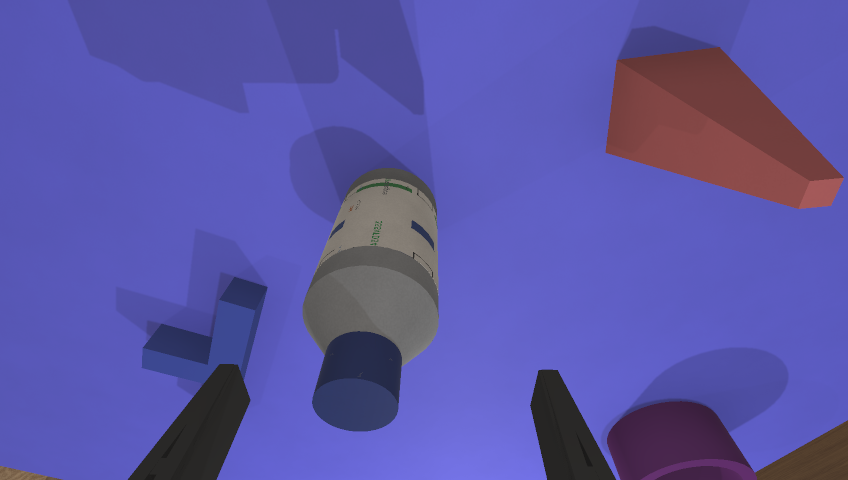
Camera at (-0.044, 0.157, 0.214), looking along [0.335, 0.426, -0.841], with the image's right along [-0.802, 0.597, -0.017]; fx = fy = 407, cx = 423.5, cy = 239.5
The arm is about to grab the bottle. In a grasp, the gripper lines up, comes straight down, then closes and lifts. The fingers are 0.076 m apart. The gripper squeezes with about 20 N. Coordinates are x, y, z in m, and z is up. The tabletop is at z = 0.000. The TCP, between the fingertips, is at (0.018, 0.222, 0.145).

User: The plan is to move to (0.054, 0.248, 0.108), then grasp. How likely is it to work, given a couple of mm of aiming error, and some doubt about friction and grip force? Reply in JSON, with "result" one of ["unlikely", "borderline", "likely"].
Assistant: {"result": "borderline"}
